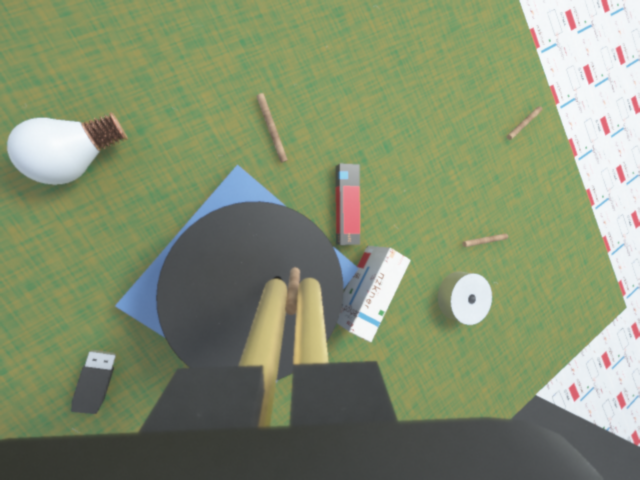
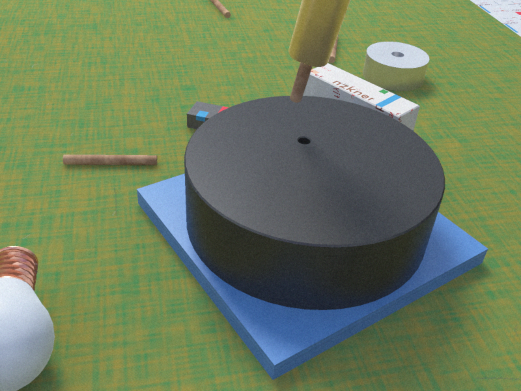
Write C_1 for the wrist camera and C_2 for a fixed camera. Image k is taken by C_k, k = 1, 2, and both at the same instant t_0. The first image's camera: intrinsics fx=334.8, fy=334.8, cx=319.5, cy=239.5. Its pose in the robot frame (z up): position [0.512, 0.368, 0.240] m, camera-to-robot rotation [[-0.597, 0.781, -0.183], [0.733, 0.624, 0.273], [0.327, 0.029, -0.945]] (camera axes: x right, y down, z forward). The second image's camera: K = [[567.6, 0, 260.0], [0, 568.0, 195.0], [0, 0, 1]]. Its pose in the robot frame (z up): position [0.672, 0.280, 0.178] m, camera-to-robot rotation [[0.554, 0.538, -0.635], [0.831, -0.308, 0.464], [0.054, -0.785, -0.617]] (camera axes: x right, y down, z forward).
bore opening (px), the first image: x=277, y=281
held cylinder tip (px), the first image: x=295, y=272
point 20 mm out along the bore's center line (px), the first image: x=284, y=286
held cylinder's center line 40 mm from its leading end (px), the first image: x=292, y=301
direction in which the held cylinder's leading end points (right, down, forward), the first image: [-0.04, -0.23, 0.97]
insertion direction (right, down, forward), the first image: [-0.33, -0.03, 0.94]
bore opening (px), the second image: x=304, y=140
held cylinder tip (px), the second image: x=295, y=98
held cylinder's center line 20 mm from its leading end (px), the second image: x=306, y=65
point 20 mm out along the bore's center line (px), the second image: x=309, y=100
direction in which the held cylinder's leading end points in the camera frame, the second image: [-0.16, 0.53, 0.83]
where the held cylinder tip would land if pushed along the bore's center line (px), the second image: x=292, y=129
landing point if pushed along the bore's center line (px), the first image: x=288, y=268
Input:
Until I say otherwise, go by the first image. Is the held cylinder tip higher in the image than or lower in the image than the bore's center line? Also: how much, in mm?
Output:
higher, 7.2 mm
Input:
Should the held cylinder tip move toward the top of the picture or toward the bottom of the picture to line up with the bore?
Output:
down
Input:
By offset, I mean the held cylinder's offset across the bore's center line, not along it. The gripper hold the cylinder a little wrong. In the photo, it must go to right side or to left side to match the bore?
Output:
Left side
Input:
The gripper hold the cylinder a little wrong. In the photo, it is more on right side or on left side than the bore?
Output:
Right side
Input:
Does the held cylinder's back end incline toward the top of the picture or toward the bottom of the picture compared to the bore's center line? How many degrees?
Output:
down, 12°
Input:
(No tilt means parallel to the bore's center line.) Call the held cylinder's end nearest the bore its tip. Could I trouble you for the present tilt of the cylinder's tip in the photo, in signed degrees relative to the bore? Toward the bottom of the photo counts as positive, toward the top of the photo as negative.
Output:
-12°
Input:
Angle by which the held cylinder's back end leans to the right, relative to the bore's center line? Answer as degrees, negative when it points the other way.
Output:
-16
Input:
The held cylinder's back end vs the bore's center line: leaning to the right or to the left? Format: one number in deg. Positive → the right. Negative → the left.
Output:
-16
